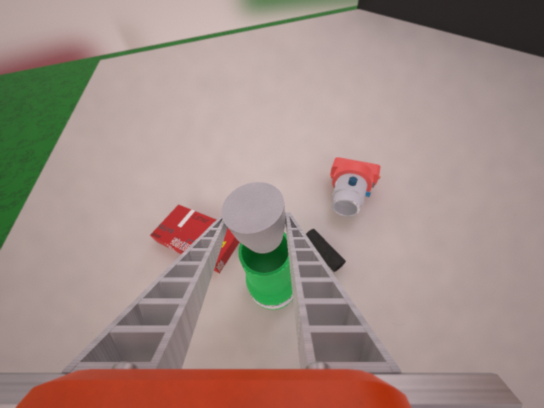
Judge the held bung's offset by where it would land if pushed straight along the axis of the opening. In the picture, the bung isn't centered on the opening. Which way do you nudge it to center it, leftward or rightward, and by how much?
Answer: Leftward, 1 mm

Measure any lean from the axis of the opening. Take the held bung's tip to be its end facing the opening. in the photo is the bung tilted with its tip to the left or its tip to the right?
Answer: right

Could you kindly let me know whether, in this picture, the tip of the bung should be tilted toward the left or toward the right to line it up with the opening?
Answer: The tip should be tilted toward the left.

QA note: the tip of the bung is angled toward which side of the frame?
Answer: Right

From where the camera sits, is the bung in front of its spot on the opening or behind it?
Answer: behind
